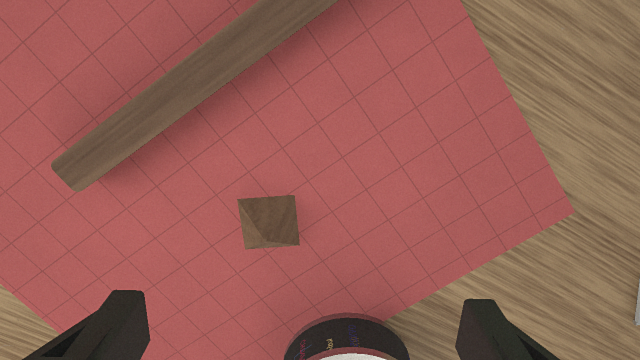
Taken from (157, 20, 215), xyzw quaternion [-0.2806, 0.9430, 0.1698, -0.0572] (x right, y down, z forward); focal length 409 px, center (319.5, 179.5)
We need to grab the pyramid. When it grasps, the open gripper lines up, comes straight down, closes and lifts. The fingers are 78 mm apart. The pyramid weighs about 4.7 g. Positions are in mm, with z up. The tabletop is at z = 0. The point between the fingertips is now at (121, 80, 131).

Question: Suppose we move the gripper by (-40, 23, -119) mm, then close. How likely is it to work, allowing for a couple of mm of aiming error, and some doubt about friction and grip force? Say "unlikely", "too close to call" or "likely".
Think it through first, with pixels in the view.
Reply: Open fingertips: (278, 234) and (417, 238)
Their height above the table: 12 mm
Way in: a finger hits the pyramid at (264, 240).
Answer: unlikely

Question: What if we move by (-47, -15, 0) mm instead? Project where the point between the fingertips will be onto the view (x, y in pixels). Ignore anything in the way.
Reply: (487, 358)

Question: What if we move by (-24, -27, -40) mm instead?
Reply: (411, 217)
